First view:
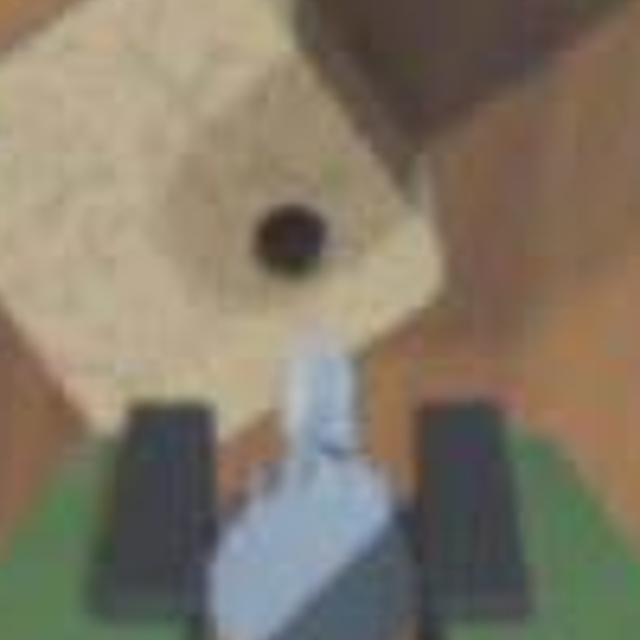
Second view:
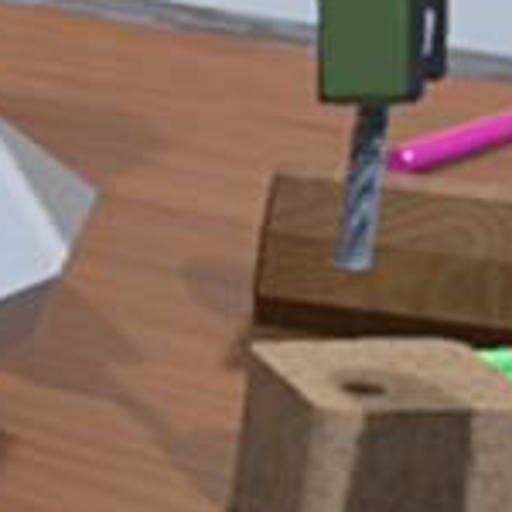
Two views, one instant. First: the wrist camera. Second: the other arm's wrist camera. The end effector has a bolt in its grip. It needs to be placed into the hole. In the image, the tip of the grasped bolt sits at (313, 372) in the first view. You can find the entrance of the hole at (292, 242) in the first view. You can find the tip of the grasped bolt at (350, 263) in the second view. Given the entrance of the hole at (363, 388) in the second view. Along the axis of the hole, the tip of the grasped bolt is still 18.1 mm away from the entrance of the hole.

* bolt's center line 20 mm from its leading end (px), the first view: (313, 482)
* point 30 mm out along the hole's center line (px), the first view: (288, 374)
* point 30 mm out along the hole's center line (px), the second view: (394, 182)
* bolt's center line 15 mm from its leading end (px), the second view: (365, 158)
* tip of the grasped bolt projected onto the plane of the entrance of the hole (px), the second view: (332, 386)
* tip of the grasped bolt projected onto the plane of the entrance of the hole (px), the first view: (313, 293)

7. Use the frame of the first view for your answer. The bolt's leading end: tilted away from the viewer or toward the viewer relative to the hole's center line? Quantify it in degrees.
0°

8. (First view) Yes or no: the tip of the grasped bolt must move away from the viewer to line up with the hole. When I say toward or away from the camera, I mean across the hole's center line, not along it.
no
